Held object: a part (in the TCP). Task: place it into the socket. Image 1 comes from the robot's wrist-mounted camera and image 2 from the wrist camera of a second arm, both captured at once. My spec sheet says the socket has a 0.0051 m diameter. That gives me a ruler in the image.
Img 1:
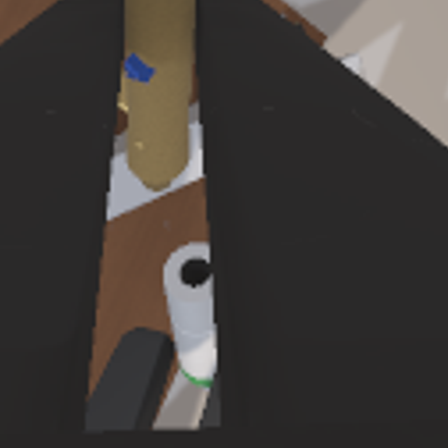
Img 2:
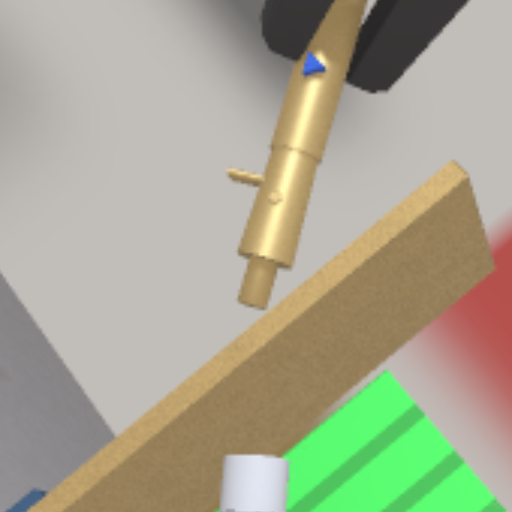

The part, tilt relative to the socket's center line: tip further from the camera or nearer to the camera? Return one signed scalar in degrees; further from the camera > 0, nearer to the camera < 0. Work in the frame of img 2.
+9

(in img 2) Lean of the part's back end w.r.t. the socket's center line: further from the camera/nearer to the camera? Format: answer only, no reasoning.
Nearer

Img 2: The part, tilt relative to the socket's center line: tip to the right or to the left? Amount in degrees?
Left, 11 deg

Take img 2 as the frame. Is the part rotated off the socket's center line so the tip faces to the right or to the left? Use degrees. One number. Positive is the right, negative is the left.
-11

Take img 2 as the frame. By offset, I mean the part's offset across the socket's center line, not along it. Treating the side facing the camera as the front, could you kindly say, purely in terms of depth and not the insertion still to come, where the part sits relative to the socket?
In front of it

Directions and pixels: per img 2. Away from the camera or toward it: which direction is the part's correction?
Away from the camera.
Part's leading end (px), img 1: [157, 176]
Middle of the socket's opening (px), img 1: [195, 272]
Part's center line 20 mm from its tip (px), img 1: [158, 110]
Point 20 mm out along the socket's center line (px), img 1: [181, 191]
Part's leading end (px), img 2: [251, 305]
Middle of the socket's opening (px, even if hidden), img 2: [257, 459]
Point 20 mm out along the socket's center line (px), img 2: [267, 332]
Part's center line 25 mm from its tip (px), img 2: [295, 156]
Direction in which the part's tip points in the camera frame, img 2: [-0.27, 0.96, -0.12]
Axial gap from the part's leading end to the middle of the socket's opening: 23.8 mm
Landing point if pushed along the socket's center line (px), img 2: [238, 456]
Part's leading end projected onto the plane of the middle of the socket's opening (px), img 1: [175, 273]
